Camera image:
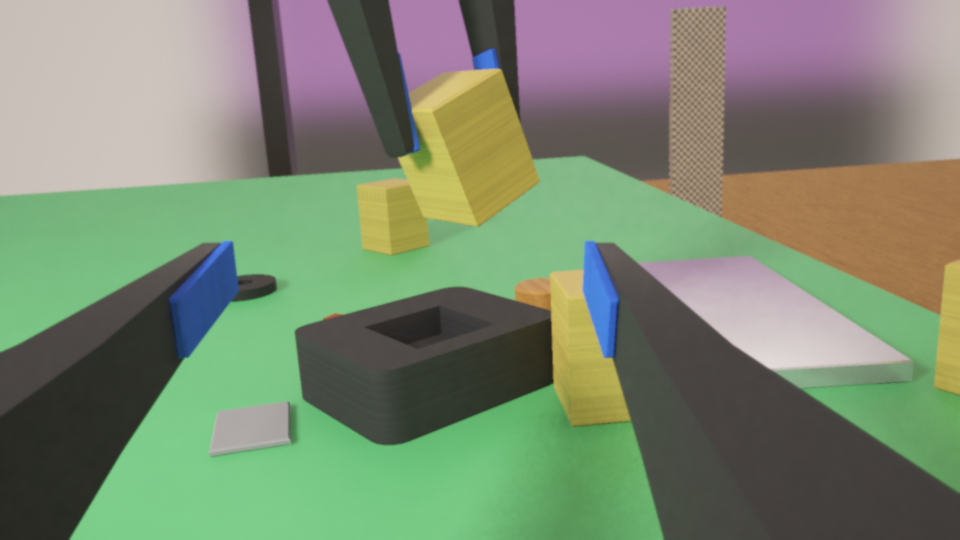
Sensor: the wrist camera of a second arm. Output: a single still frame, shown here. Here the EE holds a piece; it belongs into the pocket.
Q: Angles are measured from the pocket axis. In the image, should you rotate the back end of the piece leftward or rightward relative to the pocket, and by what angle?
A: Rightward, 17°
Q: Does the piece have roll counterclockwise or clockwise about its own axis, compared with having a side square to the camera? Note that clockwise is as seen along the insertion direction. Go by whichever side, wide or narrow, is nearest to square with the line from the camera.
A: counterclockwise
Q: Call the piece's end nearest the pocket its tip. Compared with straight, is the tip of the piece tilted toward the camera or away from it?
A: The tip is tilted 13° away from the camera.
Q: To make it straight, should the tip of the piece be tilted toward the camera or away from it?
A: The tip should be tilted 13° toward the camera.
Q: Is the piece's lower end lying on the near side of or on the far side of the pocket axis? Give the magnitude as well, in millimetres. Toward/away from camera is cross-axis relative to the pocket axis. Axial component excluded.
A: far side, 15.2 mm
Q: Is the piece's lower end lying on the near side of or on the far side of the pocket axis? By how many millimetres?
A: far side, 15.2 mm
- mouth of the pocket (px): [429, 325]
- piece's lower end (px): [481, 201]
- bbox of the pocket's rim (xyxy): [363, 305, 496, 349]
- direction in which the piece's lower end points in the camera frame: [0.34, 0.83, 0.44]
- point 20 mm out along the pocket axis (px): [425, 270]
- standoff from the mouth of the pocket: 40.1 mm
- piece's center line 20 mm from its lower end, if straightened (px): [478, 145]
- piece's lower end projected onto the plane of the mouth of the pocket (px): [487, 308]
